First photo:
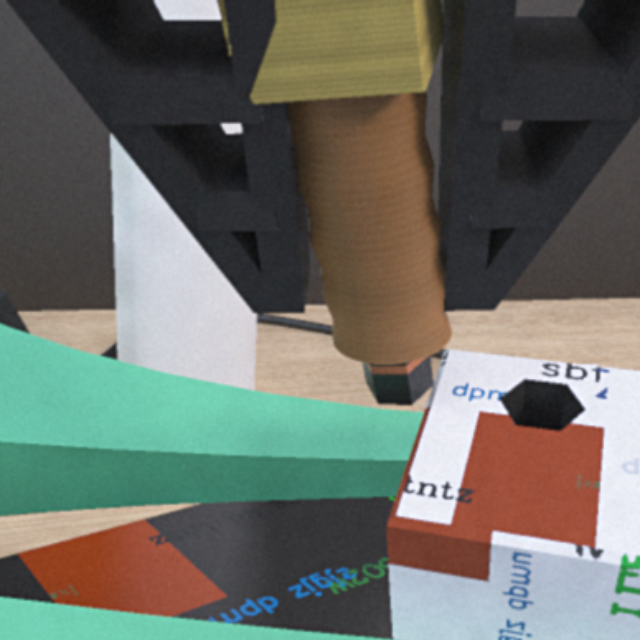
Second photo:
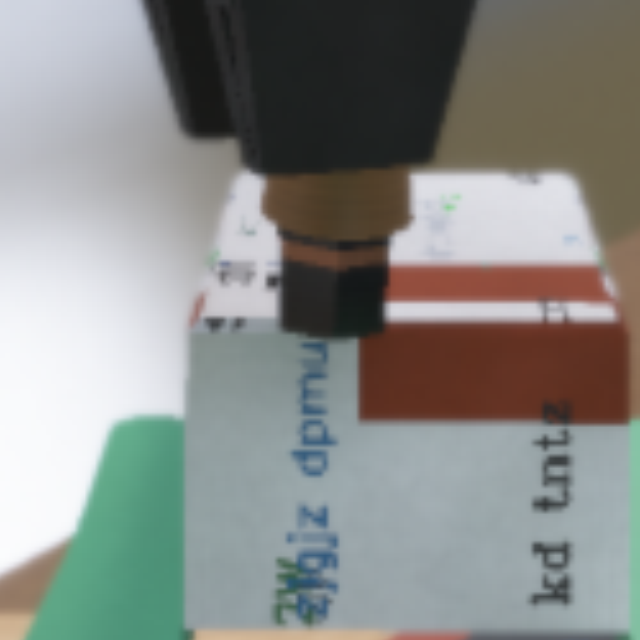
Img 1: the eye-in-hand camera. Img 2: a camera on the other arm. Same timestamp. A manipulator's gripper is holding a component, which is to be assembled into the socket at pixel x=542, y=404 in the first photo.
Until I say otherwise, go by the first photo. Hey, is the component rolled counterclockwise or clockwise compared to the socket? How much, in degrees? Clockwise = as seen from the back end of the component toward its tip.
counterclockwise, 4.1°
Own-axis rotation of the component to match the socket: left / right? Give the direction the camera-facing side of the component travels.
left
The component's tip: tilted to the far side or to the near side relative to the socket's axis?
far side
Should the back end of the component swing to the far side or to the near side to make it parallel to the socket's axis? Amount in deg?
far side, 2.2°
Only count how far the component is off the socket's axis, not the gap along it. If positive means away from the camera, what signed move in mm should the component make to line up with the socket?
-1.4 mm
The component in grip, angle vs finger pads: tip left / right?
right
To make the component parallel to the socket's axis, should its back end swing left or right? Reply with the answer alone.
right
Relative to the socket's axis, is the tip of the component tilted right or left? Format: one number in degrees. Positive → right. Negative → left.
5.3
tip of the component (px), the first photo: [400, 386]
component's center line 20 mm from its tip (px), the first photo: [366, 185]
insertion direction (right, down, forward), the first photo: [0.05, 0.77, 0.64]
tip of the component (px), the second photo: [330, 323]
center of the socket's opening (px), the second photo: [325, 281]
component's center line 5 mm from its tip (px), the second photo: [335, 227]
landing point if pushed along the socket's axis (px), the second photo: [330, 331]
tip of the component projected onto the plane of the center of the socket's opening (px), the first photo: [400, 389]
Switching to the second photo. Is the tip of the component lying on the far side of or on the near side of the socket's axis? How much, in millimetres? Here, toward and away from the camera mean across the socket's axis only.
near side, 12.7 mm
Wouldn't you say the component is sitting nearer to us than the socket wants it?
Yes
